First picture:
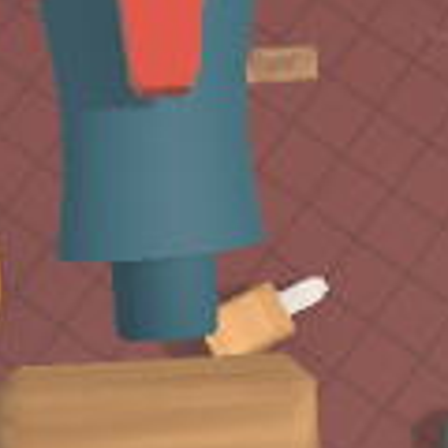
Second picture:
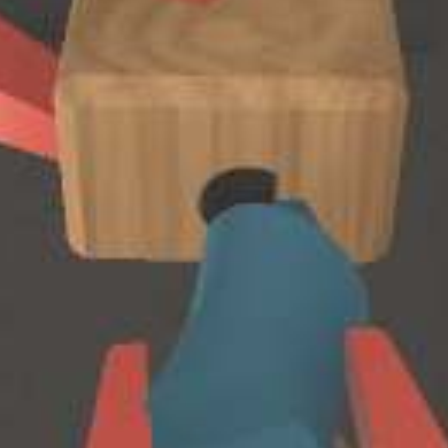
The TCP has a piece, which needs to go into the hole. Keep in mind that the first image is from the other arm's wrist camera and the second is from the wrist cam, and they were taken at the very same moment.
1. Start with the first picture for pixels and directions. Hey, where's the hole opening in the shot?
(158, 360)
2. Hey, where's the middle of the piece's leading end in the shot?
(167, 332)
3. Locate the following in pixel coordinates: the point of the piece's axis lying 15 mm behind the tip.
(158, 180)
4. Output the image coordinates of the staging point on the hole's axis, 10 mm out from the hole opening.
(152, 255)
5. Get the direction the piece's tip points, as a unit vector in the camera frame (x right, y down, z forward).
[0.06, 0.97, 0.23]
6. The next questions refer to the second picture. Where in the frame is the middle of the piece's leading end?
(299, 233)
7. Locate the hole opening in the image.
(247, 205)
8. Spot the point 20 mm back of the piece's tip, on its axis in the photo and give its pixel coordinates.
(264, 360)
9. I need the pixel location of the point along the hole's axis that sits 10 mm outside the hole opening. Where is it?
(246, 266)
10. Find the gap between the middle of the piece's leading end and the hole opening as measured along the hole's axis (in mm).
3
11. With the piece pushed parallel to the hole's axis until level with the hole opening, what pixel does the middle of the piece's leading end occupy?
(298, 217)
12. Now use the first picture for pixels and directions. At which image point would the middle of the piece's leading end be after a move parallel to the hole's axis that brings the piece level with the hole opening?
(168, 360)
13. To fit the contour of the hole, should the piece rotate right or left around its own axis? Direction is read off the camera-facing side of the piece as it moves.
Left
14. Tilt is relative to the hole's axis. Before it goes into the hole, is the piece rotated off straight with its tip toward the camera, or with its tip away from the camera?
It's rotated with its tip away from the camera.
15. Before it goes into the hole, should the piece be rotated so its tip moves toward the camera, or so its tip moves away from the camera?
It should be rotated so its tip moves toward the camera.
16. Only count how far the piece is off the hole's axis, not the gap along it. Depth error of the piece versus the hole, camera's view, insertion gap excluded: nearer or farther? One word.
farther
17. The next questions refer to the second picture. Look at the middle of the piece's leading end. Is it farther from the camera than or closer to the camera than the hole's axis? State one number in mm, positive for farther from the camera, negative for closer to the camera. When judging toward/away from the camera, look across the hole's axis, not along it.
2
